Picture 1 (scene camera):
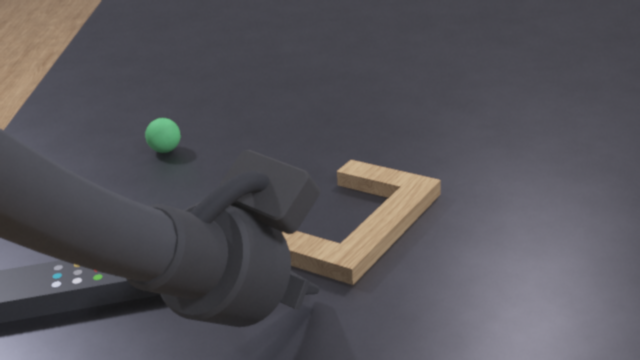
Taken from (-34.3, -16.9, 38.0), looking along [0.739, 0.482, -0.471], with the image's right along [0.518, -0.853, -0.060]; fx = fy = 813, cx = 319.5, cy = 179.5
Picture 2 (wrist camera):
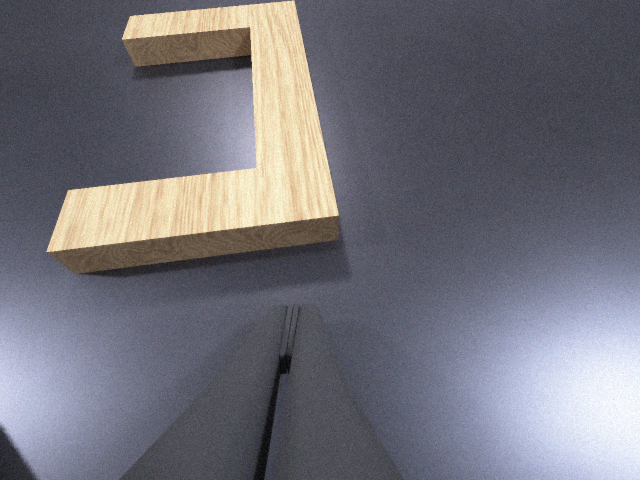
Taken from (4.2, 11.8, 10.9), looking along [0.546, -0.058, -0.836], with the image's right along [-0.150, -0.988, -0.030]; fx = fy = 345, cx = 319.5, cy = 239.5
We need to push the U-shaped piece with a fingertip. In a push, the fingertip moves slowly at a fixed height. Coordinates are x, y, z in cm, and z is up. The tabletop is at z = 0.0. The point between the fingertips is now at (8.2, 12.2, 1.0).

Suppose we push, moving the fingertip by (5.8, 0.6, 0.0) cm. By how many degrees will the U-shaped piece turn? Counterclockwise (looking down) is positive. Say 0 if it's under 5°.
0
